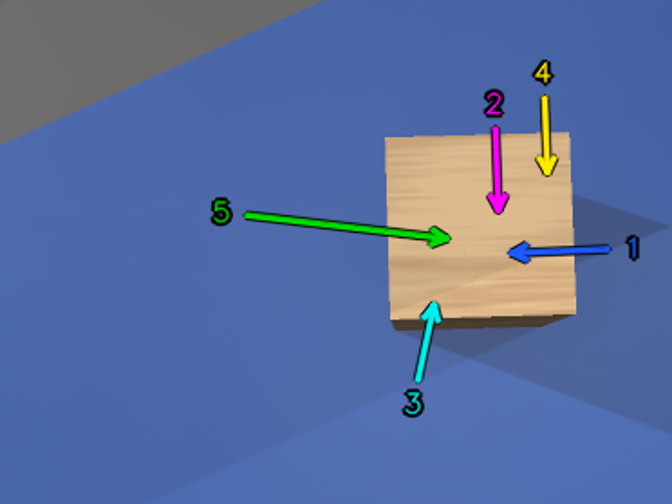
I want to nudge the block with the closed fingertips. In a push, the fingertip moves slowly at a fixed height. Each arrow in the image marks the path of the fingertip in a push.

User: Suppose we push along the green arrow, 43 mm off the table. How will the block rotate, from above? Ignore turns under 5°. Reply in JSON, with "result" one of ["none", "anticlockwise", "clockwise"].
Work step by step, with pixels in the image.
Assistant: The push goes from (247, 215) to (446, 238).
In the image, it goes mostly right.
The center of mass is at (472, 242).
The push's line passes through the center of mass.
Pushing right, through the center of mass, slides it with almost no turn.
Answer: {"result": "none"}
